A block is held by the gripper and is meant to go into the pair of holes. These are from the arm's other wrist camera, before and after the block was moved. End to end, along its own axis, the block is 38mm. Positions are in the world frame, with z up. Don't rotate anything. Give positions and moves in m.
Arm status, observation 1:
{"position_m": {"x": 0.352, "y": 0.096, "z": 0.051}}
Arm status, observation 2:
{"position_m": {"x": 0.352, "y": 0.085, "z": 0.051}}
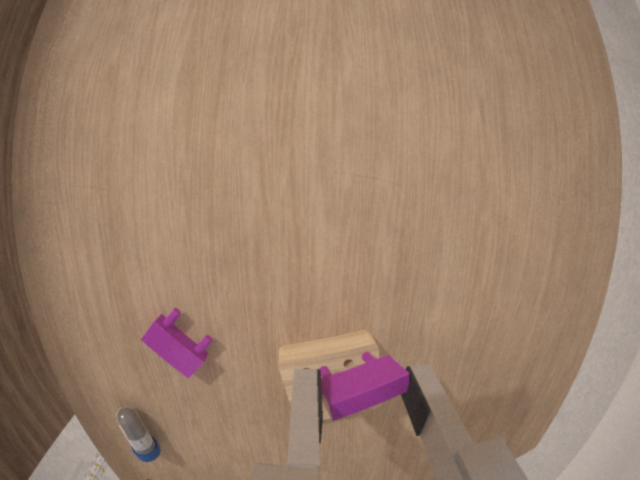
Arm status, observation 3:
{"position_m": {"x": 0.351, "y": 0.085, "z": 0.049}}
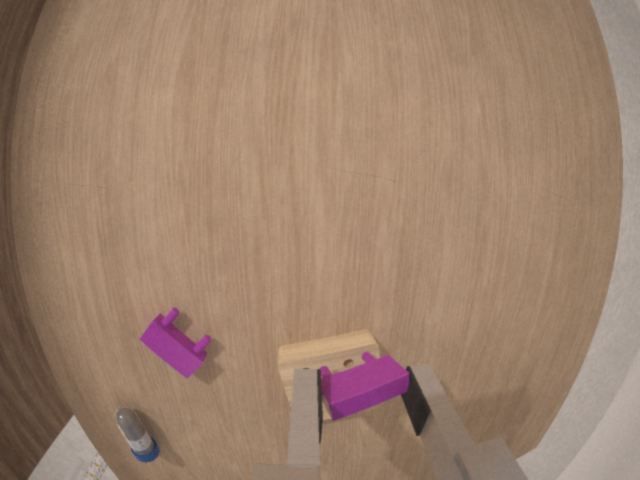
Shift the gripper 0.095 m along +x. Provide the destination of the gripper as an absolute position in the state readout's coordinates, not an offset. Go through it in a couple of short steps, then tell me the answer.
Now at {"x": 0.351, "y": 0.085, "z": 0.049}
Move by {"x": 0.095, "y": 0.000, "z": 0.000}
x: 0.351 + 0.095 = 0.446
y: 0.085 + 0.000 = 0.085
z: 0.049 + 0.000 = 0.049
Answer: {"x": 0.446, "y": 0.085, "z": 0.049}

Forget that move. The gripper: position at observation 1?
{"x": 0.352, "y": 0.096, "z": 0.051}
